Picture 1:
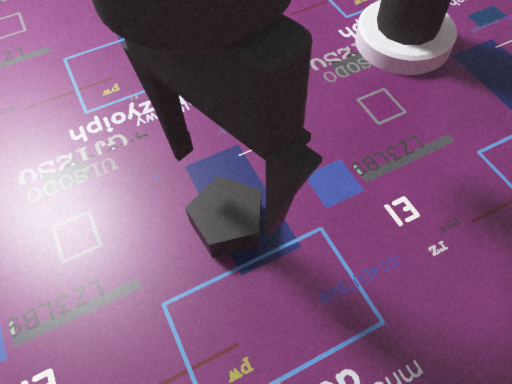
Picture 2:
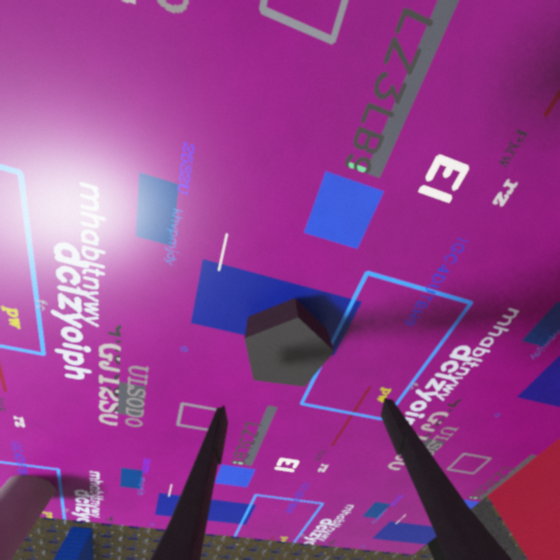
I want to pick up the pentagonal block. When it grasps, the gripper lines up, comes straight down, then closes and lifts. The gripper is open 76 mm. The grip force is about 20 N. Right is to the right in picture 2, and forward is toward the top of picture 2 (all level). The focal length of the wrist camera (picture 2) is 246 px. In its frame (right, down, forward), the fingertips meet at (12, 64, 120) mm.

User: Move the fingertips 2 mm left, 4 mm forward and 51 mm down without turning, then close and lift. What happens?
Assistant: It's held firmly, and lifts cleanly.
